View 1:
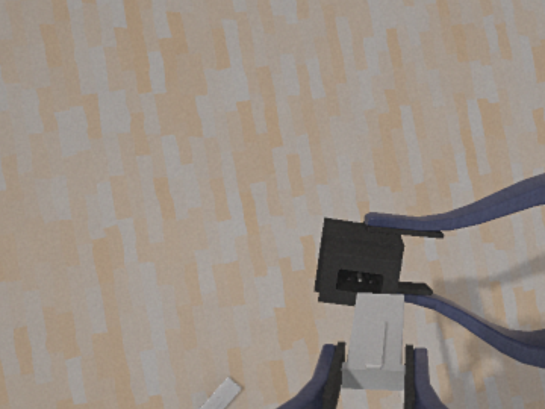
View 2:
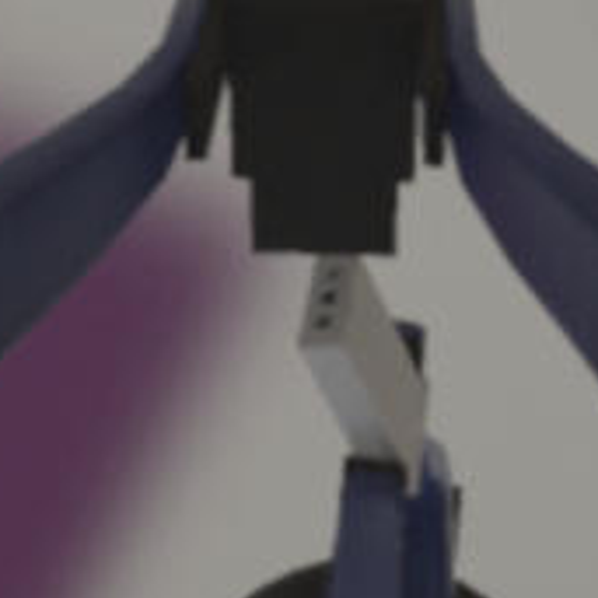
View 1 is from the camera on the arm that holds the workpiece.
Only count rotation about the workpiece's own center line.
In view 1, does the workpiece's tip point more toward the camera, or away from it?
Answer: Away
